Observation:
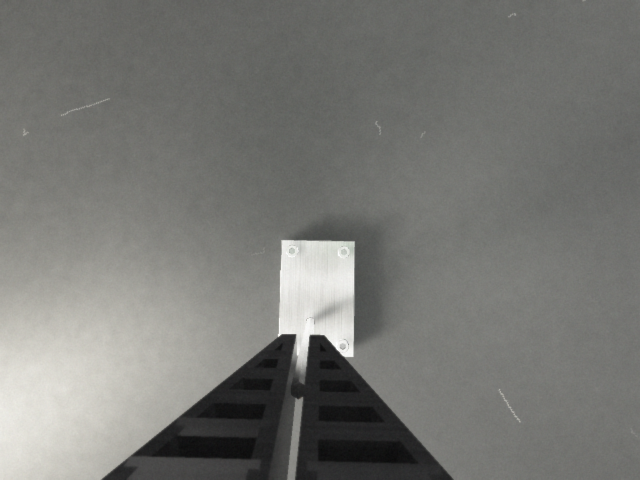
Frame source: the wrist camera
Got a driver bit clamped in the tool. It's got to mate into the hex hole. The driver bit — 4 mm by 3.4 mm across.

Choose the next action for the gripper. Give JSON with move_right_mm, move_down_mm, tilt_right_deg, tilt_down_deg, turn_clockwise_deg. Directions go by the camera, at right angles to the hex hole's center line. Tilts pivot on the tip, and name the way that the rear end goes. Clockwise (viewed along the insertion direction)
{"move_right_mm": -0.1, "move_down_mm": 0.3, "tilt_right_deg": 0, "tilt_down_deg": 0, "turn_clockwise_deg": 0}
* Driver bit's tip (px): (310, 321)
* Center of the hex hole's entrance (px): (310, 321)
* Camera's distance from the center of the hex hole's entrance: 13.1 cm
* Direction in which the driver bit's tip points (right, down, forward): [0.01, 0.08, 1.00]
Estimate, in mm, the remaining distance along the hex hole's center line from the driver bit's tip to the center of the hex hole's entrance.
Hard to tell from nearly end-on: roughly 0 to 6 mm. A side view would settle it.
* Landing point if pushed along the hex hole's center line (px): (310, 321)
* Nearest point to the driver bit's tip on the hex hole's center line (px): (310, 321)
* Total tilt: 0°
